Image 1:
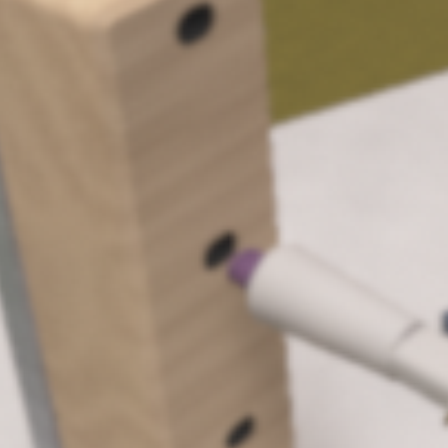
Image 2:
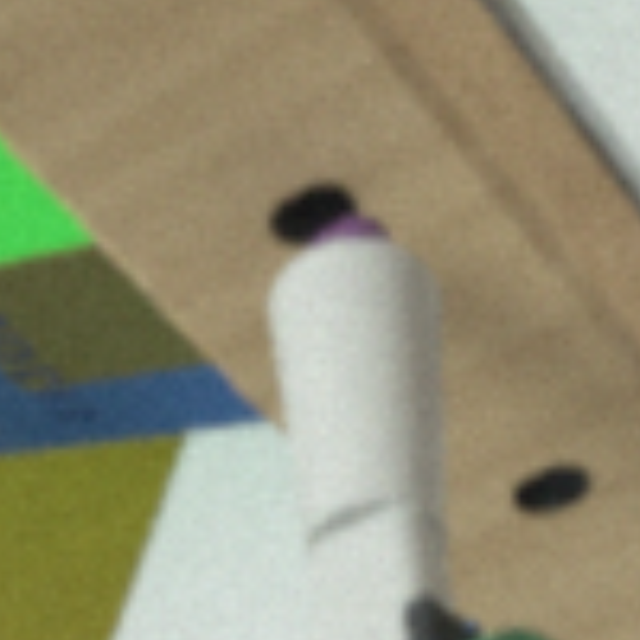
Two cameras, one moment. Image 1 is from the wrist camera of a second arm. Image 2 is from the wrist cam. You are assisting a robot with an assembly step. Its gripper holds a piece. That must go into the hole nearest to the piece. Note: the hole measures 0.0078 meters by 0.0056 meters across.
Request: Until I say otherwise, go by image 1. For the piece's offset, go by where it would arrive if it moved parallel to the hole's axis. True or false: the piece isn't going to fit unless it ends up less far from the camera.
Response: True
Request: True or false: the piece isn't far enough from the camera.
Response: False
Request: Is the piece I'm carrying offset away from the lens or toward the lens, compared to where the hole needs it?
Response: It's offset away from the lens.
